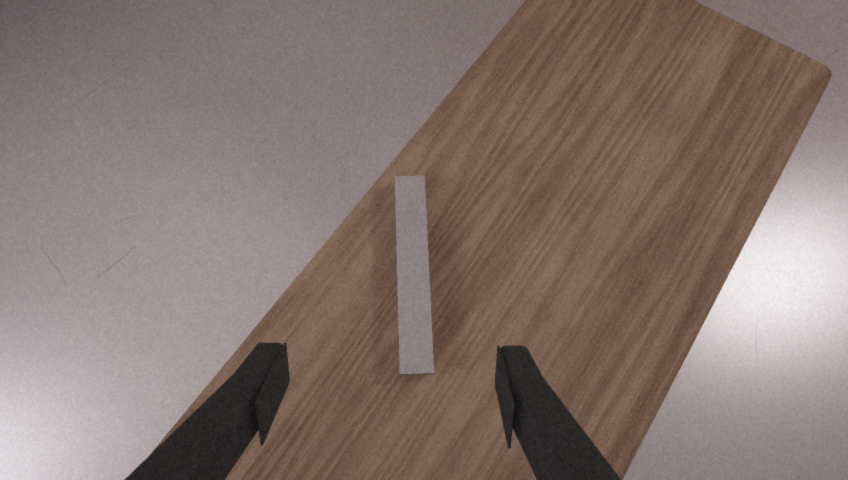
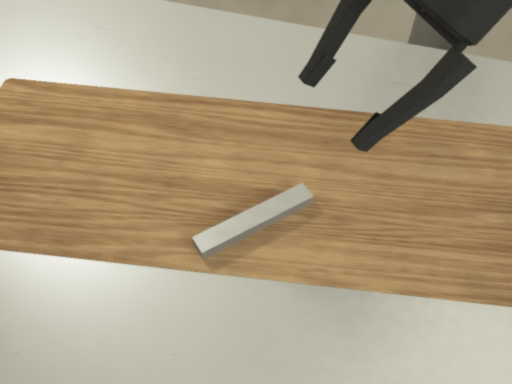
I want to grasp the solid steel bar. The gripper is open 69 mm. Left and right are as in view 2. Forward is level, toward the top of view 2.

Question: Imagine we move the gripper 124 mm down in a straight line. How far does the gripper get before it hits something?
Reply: About 120 mm
